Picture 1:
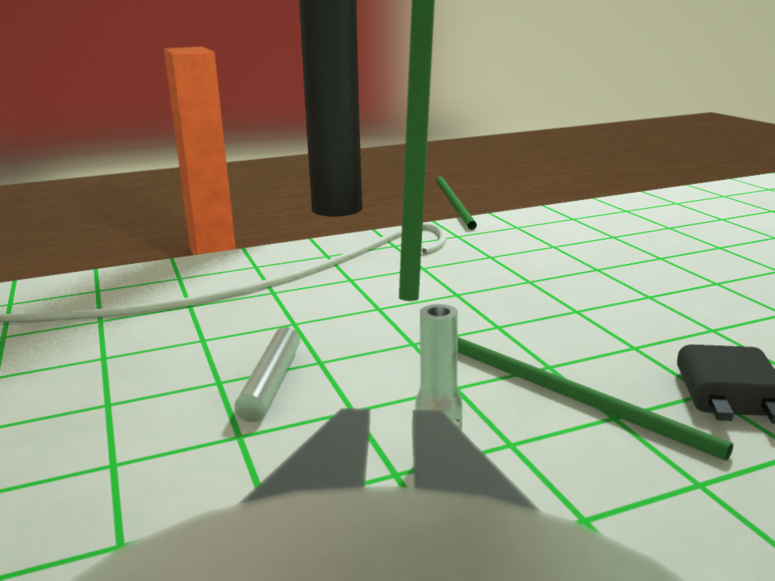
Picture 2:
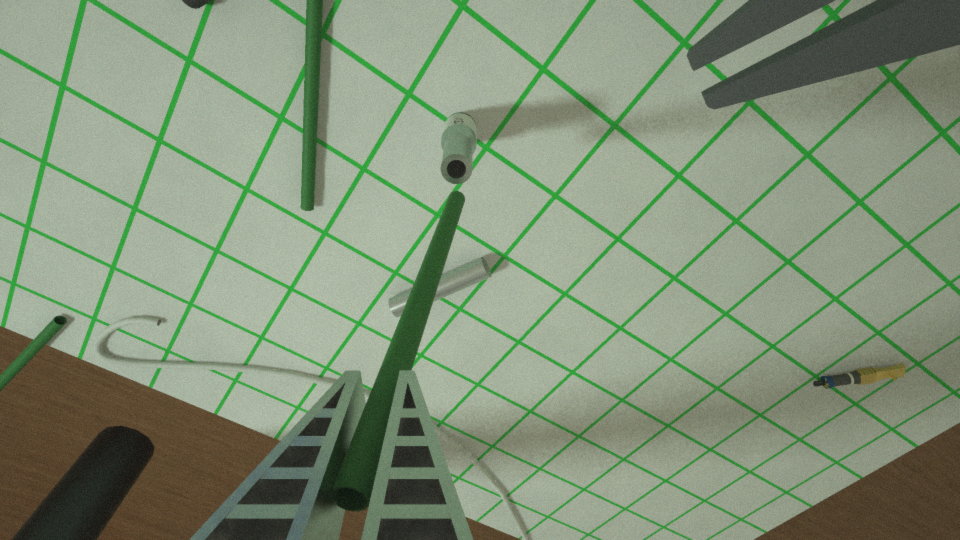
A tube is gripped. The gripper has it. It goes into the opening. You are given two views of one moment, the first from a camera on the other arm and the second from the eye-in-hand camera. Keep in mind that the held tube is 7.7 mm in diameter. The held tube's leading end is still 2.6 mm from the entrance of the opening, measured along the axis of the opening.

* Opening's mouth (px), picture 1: [438, 311]
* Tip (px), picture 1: [408, 298]
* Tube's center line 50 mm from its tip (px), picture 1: [415, 165]
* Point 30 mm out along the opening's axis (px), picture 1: [438, 234]
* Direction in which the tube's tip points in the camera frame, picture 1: [-0.04, 0.95, 0.30]
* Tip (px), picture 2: [456, 198]
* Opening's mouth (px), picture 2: [456, 169]
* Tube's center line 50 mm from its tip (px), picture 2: [438, 251]
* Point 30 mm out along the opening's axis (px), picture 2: [453, 195]
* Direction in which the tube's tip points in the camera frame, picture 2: [0.11, -0.50, 0.86]
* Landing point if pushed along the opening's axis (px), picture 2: [456, 196]
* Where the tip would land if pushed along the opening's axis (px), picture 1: [408, 304]
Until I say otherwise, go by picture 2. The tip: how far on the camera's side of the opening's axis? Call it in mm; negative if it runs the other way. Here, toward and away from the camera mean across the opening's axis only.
-13.1
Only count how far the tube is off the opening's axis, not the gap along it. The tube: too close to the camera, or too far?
Too far
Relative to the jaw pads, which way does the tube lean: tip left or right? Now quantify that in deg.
Right, 6 deg
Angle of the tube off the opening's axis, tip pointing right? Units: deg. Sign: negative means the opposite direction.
6
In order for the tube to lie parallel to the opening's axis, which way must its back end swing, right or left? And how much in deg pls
Right, 6 deg
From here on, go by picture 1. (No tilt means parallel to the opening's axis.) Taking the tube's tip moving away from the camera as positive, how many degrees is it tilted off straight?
-5°
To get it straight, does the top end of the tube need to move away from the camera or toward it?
Toward
